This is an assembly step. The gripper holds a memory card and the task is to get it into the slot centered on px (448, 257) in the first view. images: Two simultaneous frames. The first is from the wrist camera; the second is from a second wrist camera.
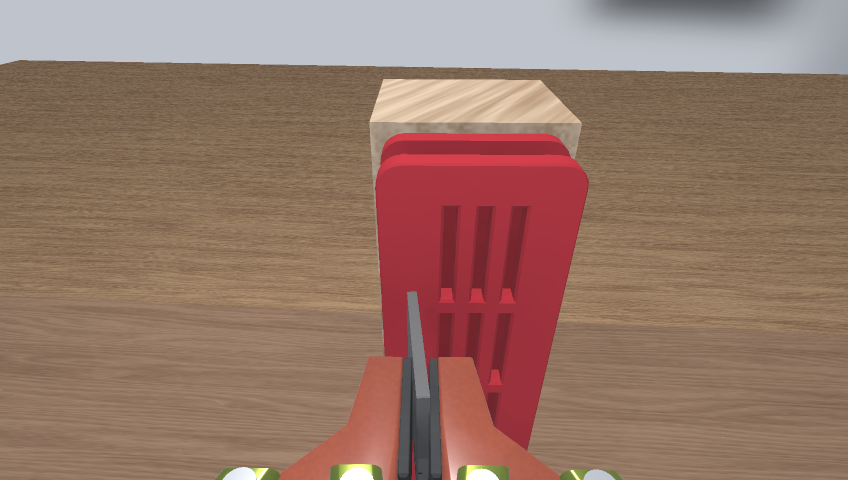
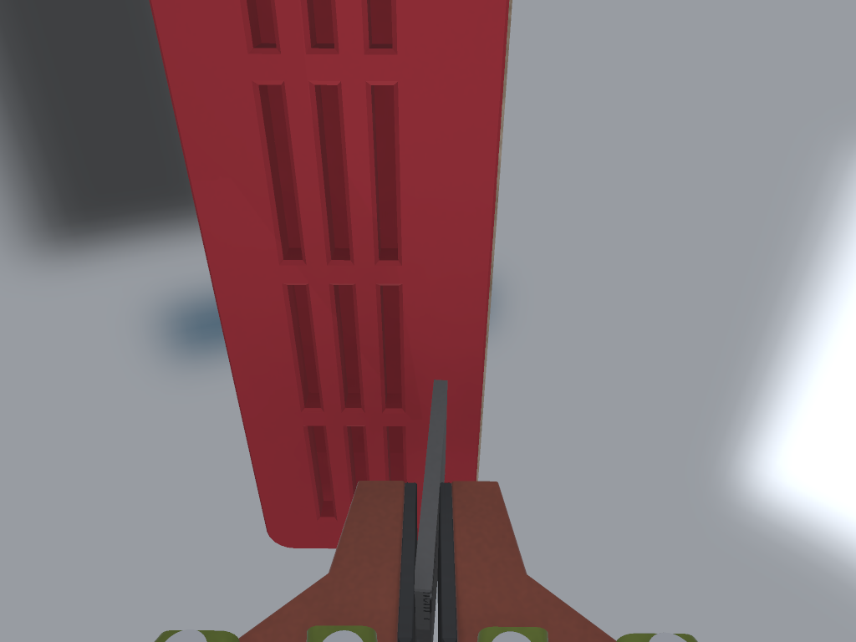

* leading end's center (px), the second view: (440, 428)
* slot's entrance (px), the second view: (396, 477)
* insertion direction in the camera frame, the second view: [0.00, -0.54, 0.84]
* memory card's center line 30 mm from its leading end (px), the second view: (424, 616)
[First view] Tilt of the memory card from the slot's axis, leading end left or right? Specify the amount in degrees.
left, 5°
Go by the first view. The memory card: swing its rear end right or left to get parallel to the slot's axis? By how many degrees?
left, 5°
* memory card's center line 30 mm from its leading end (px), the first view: (422, 443)
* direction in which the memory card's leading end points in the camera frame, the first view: [-0.07, -0.39, 0.92]
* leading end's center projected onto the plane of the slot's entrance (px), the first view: (412, 318)
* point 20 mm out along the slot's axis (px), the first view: (454, 321)
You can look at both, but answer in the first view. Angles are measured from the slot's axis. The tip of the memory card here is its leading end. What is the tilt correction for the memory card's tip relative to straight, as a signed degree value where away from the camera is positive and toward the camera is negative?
-9°
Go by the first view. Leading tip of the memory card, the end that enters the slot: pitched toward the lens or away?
Away
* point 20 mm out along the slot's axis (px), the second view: (389, 571)
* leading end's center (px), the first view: (412, 336)
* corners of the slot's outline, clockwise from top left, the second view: (386, 428), (402, 428), (404, 519), (390, 519)
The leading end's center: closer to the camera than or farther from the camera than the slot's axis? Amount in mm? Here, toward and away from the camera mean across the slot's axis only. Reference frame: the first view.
farther, 17.8 mm
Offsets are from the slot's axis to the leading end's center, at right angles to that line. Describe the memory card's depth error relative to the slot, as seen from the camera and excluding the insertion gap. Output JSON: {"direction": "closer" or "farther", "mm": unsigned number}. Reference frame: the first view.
{"direction": "farther", "mm": 17.8}
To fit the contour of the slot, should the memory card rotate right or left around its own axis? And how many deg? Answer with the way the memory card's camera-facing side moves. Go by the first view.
0°
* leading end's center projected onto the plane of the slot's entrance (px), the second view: (439, 404)
